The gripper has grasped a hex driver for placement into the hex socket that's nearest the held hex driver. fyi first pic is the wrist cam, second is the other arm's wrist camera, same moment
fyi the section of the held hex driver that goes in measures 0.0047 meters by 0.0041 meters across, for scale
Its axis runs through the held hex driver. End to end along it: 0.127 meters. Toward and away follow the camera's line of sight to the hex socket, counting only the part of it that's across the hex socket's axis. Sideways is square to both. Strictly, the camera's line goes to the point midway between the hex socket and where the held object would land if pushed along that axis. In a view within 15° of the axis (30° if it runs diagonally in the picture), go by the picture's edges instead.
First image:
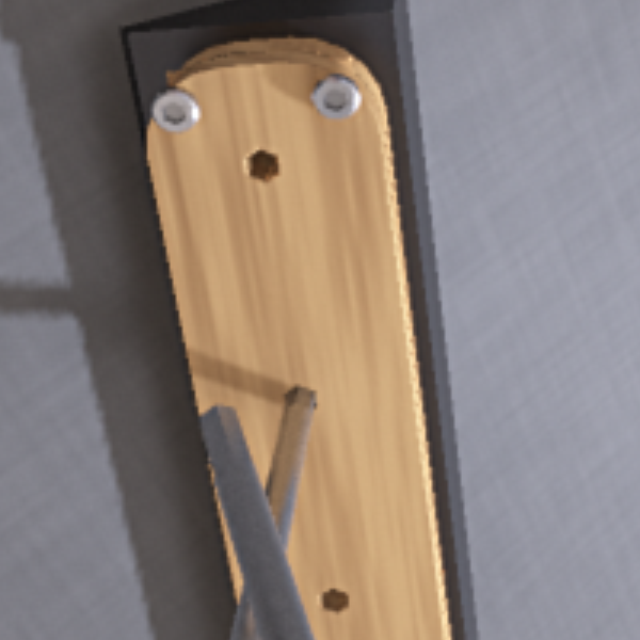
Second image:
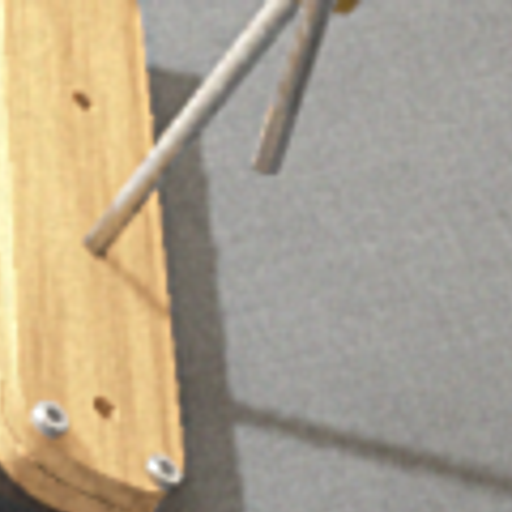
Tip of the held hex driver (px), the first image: [217, 418]
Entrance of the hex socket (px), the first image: [262, 166]
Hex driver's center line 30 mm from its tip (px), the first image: [279, 614]
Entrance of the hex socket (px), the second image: [105, 408]
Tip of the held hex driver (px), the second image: [265, 168]
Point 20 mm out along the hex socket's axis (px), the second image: [176, 326]
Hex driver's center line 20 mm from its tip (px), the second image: [305, 41]
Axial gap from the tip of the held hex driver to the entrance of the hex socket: 44.2 mm
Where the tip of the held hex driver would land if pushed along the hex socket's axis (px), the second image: [102, 360]
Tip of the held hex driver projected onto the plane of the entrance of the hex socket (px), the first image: [273, 236]
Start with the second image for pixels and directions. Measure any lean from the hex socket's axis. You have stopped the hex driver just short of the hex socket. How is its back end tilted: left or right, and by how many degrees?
Left, 21.1°
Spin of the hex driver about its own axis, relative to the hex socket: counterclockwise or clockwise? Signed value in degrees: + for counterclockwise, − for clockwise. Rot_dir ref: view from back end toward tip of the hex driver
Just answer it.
-4.3
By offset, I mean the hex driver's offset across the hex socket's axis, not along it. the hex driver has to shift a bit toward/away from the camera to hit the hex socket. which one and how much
toward, 9.9 mm
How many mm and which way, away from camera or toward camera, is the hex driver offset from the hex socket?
9.9 mm away from the camera.
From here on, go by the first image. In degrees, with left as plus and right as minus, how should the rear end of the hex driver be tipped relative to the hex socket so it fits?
+21.5°
